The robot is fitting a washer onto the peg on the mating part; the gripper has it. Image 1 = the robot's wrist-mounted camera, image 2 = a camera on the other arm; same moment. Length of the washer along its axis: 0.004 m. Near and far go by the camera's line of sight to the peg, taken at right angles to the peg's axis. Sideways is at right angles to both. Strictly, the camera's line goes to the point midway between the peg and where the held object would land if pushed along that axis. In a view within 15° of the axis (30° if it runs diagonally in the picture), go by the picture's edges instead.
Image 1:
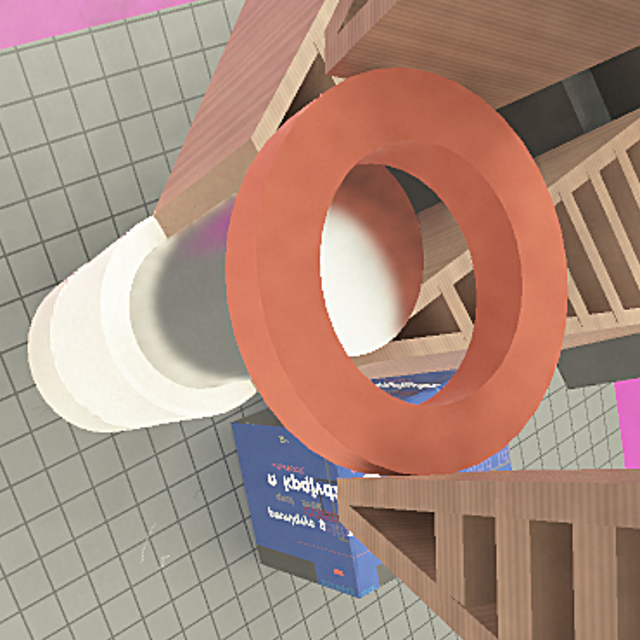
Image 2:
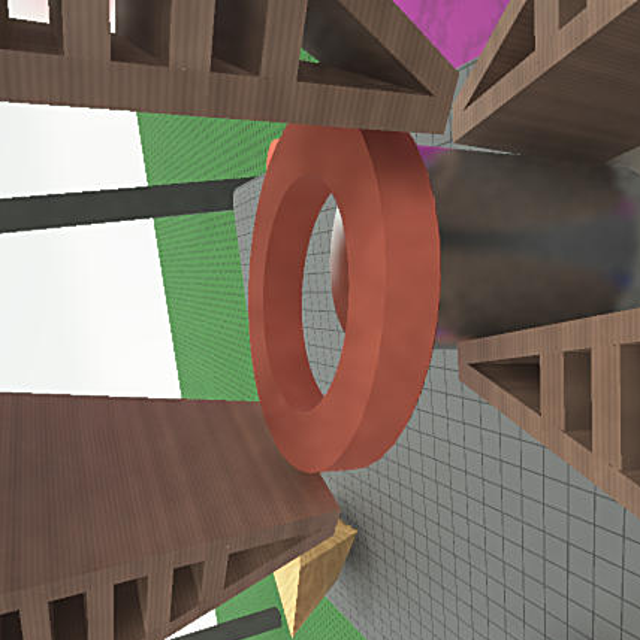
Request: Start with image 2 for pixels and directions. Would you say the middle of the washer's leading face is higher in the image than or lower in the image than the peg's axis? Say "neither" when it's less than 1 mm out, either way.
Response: Lower

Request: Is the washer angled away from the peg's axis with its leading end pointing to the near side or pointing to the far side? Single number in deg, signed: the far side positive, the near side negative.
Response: 0

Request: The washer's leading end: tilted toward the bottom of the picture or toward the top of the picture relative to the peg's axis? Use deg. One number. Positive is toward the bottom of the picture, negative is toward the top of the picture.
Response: 0

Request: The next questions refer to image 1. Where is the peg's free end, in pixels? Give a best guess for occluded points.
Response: x=342, y=250

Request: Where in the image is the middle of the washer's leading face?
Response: x=385, y=288

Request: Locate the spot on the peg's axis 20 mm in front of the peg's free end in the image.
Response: x=586, y=144

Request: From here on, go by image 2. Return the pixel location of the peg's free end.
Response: x=370, y=250

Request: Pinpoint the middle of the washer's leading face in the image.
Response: x=343, y=298

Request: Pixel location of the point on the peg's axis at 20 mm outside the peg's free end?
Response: x=142, y=241

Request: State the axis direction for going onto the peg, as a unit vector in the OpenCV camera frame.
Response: [0.95, -0.05, 0.30]

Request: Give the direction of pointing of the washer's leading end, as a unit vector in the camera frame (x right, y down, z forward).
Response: [0.95, -0.05, 0.30]

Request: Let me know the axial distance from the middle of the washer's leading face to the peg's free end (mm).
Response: 2.6

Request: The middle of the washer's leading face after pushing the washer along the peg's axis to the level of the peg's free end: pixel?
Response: x=370, y=298

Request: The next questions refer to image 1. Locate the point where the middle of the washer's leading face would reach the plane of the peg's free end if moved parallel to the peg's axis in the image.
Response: x=362, y=295

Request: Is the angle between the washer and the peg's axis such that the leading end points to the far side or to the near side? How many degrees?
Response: 0°

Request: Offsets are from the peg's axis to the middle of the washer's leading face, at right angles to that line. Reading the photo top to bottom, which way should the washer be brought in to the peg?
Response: Toward the top
